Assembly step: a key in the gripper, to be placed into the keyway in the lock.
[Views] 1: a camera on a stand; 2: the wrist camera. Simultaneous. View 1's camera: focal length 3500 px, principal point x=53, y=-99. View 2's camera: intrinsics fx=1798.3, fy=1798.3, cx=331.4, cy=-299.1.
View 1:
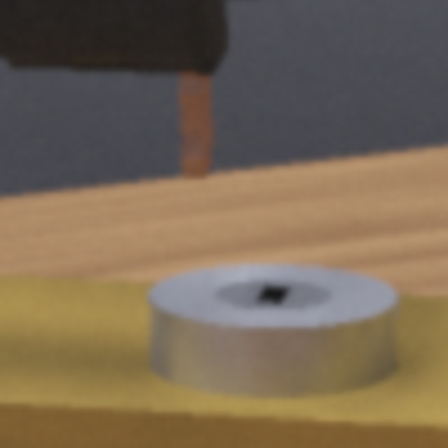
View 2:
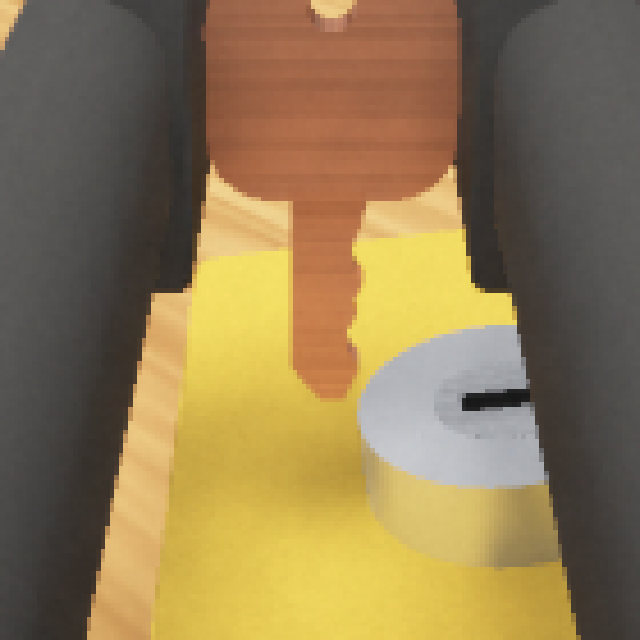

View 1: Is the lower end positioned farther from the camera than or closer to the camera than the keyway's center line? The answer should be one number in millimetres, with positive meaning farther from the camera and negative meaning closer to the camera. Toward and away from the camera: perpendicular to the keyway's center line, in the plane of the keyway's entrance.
+17.3
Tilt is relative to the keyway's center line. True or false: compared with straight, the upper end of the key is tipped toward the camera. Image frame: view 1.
True
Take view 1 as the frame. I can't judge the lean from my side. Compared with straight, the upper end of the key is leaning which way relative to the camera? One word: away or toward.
toward
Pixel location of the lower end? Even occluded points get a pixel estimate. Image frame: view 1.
x=196, y=176
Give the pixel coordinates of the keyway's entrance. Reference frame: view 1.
x=273, y=294
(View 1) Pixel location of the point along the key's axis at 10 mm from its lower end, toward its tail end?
x=194, y=95
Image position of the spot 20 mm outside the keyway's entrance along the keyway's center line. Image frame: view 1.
x=273, y=122
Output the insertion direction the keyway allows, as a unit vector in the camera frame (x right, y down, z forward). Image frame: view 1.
[0.01, 0.99, 0.14]
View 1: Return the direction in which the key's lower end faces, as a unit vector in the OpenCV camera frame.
[0.04, 0.97, 0.25]
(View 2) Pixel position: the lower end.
x=331, y=390
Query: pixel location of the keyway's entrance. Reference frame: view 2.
x=501, y=399
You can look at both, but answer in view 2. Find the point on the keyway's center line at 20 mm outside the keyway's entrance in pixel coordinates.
x=480, y=208
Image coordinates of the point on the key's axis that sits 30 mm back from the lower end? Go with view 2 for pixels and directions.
x=331, y=75
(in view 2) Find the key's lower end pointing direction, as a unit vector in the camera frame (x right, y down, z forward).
[0.00, 0.98, 0.17]
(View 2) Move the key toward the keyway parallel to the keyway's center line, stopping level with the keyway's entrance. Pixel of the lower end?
x=344, y=489
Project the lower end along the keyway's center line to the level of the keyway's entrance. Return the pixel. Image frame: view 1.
x=196, y=257
